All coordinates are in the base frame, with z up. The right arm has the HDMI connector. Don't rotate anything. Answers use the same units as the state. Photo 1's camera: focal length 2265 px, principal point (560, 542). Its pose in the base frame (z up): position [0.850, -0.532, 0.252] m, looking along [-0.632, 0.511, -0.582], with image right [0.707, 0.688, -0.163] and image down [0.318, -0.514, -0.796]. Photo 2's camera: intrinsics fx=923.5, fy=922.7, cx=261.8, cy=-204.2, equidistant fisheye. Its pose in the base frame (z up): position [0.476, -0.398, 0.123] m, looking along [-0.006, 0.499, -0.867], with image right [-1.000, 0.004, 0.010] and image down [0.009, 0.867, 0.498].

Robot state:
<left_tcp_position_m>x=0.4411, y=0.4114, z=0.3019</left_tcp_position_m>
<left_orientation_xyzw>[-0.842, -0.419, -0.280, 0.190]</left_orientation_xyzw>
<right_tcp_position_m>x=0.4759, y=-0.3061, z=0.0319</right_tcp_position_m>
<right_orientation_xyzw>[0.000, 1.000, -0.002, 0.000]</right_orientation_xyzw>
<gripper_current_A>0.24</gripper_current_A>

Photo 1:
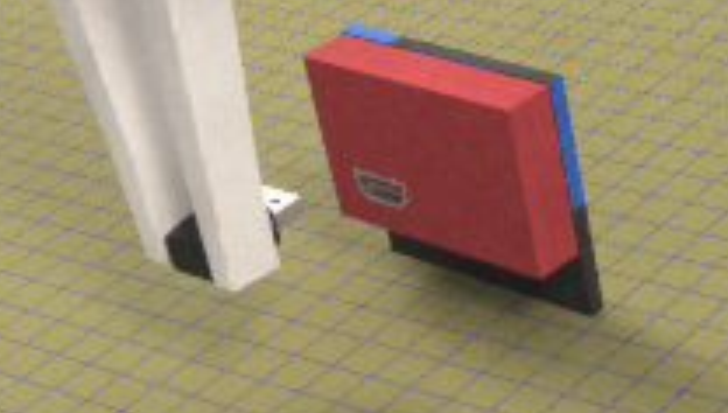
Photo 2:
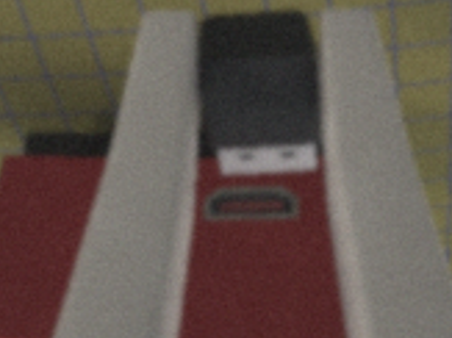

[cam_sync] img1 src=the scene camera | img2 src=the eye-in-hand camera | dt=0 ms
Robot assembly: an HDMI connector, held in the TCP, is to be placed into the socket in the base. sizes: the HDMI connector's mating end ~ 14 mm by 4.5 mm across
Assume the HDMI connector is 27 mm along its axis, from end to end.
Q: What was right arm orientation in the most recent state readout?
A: [0.000, 1.000, -0.002, 0.000]
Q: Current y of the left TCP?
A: 0.4114
